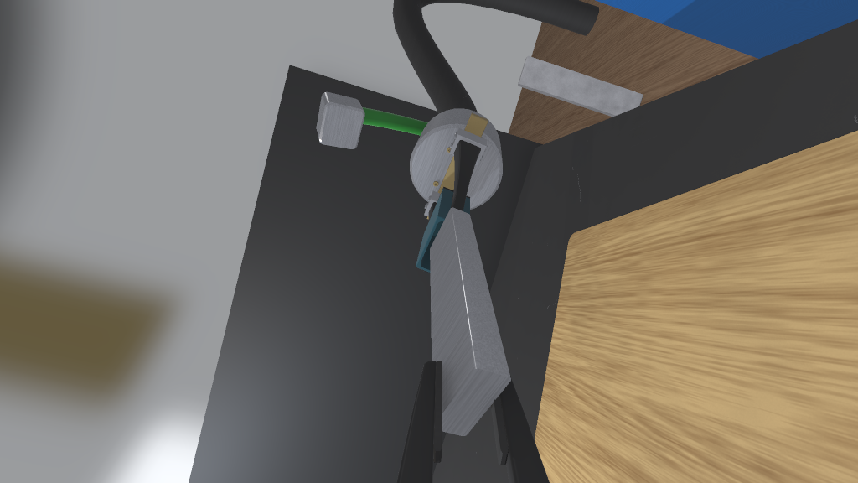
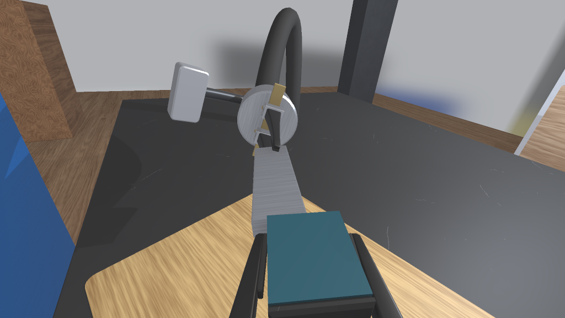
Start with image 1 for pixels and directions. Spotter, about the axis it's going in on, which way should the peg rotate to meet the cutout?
Counterclockwise
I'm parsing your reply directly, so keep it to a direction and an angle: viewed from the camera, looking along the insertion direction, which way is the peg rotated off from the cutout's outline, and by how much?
clockwise 3°
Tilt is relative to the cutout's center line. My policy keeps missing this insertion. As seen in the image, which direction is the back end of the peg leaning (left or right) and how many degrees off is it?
Right, 7 degrees
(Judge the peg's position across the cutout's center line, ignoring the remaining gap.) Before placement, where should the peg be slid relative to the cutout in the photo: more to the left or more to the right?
It should be slid more to the left.
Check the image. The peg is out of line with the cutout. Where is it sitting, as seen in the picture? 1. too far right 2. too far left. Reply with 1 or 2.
1
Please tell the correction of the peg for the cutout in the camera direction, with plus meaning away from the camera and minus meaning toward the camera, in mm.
+11.6 mm
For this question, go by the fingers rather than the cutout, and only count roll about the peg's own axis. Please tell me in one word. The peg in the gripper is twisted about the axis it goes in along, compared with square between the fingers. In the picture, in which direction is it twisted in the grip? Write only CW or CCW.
CW
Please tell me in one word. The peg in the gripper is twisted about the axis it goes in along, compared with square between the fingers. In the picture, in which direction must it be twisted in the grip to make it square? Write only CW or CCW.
CCW
